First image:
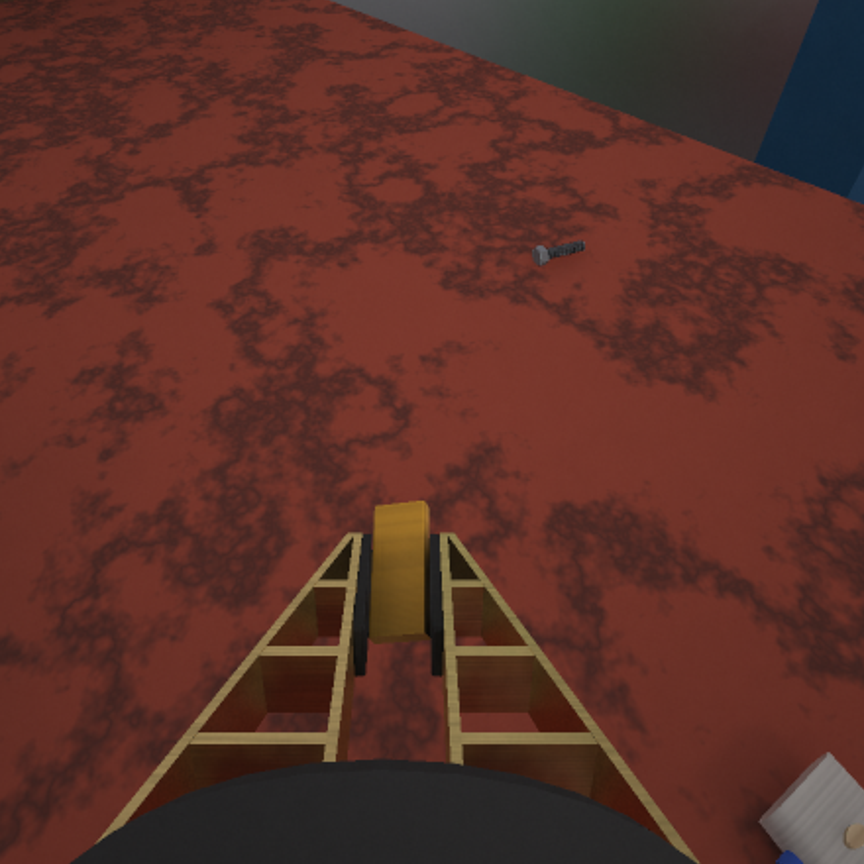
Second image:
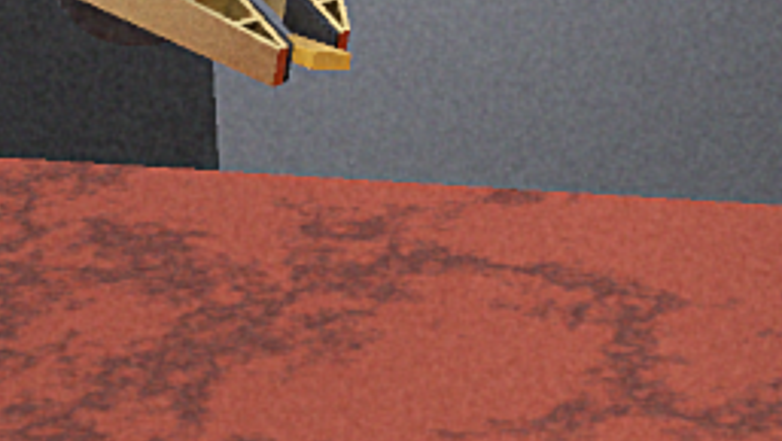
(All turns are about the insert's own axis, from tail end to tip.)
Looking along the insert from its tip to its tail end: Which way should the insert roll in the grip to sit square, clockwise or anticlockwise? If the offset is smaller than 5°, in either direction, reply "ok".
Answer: anticlockwise
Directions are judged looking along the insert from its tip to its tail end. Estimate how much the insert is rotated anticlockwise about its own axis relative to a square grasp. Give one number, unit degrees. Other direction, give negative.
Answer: -15
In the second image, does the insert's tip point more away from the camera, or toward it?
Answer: toward
